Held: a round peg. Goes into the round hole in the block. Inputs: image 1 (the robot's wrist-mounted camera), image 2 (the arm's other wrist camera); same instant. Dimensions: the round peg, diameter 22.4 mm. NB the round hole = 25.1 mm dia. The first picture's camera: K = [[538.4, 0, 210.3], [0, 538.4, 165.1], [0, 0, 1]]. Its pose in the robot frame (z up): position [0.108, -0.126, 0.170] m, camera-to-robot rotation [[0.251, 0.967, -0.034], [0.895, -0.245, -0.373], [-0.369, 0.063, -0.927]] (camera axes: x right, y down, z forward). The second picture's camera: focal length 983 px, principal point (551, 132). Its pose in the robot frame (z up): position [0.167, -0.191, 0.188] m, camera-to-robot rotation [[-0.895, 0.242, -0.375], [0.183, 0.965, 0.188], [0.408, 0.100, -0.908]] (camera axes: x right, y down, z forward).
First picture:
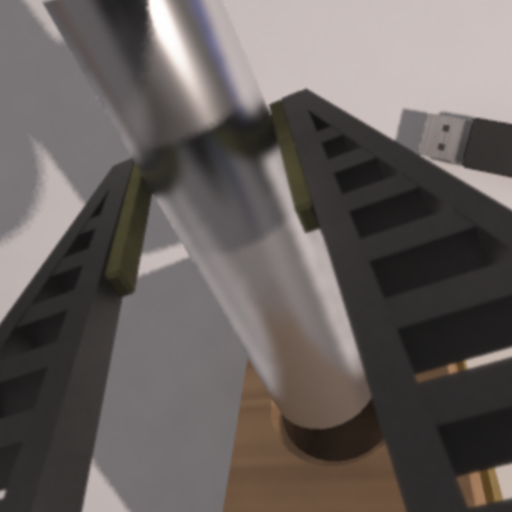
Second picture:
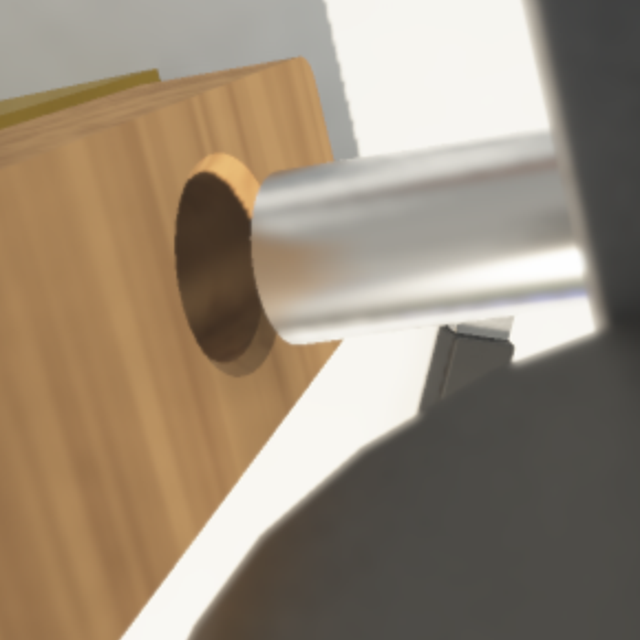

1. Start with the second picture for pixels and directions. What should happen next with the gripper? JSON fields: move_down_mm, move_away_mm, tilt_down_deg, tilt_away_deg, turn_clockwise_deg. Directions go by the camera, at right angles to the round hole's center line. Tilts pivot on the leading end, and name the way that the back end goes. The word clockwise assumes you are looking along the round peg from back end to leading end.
{"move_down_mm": -0.2, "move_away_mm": 0.7, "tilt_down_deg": 0, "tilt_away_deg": 0, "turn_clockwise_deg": 0}
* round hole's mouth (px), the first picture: (334, 398)
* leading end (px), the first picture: (322, 377)
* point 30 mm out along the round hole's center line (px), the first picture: (286, 302)
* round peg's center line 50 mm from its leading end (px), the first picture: (228, 188)
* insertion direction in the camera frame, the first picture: [0.40, 0.80, 0.44]
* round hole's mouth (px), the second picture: (234, 263)
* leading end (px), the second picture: (291, 256)
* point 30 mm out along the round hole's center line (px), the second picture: (456, 230)
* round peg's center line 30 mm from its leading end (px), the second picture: (518, 222)
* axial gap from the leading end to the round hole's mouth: 8 mm
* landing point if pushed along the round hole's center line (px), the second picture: (232, 265)
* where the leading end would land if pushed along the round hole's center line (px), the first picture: (334, 401)

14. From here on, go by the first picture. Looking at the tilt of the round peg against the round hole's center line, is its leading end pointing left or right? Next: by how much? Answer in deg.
0 deg
